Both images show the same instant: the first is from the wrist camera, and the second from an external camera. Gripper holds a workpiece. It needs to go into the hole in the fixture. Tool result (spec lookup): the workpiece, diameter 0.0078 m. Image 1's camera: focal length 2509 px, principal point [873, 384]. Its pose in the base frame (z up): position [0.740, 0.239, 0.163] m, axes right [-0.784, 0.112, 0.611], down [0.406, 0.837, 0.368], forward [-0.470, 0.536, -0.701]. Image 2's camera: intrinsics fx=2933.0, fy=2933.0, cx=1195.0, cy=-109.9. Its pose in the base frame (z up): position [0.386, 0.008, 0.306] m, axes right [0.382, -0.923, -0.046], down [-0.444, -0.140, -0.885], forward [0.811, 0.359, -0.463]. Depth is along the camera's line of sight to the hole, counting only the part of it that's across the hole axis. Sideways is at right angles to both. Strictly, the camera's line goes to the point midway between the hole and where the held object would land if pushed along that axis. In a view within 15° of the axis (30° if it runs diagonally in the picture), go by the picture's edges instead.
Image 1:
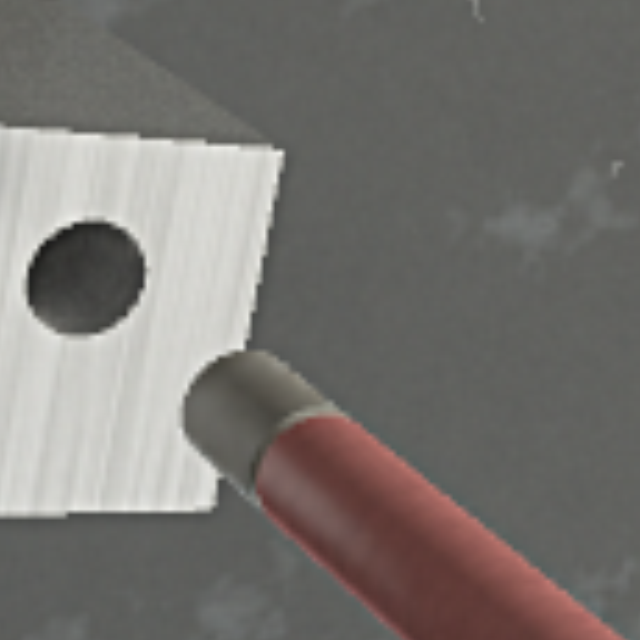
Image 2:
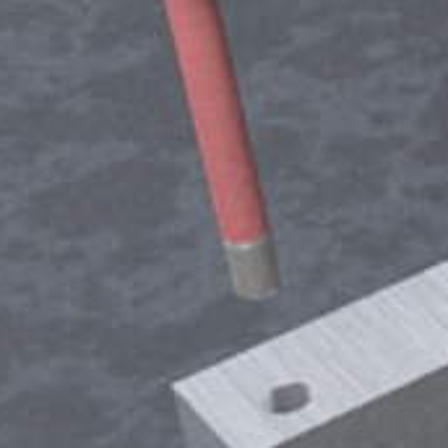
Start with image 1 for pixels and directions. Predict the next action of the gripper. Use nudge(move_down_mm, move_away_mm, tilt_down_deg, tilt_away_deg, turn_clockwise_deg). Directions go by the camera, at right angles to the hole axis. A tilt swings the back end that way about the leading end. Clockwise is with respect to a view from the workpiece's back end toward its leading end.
nudge(0.2, -0.3, 0, 0, 0)

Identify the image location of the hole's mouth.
[86, 279]

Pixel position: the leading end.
[231, 400]

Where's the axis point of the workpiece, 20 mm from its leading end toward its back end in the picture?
[378, 526]

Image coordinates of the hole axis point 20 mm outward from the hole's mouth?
[206, 382]

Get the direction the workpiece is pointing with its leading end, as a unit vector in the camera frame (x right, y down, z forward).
[-0.61, -0.37, 0.70]

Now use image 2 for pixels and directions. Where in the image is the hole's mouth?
[287, 398]

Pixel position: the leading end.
[260, 289]

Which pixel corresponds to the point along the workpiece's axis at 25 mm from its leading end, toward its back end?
[230, 164]

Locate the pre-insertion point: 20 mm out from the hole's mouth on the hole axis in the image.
[265, 303]

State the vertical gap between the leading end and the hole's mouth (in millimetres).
23.1

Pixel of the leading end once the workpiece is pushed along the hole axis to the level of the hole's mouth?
[285, 399]

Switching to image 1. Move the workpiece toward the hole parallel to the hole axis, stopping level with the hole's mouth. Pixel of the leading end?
[91, 279]

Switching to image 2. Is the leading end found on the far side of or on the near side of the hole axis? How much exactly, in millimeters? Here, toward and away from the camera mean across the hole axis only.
0.1 mm to the near side
